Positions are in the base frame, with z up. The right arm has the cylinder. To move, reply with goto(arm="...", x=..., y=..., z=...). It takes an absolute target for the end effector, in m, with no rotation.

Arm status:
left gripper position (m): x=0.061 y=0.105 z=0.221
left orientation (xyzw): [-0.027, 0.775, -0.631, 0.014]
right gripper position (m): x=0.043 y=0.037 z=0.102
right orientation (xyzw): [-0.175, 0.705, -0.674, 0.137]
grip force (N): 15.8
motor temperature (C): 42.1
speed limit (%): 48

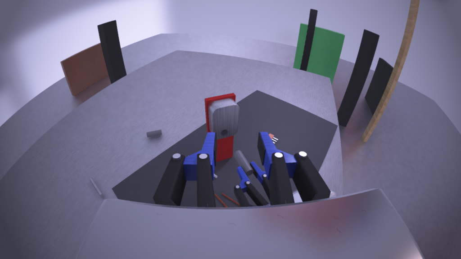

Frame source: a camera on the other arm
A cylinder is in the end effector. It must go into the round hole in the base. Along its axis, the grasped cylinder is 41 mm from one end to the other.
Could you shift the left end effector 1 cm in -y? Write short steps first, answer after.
Now at x=0.061 y=0.105 z=0.221
Move by x=0.000 y=-0.010 z=0.000
x: 0.061 + 0.000 = 0.061
y: 0.105 - 0.010 = 0.095
z: 0.221 + 0.000 = 0.221
=> goto(arm="left", x=0.061, y=0.095, z=0.221)
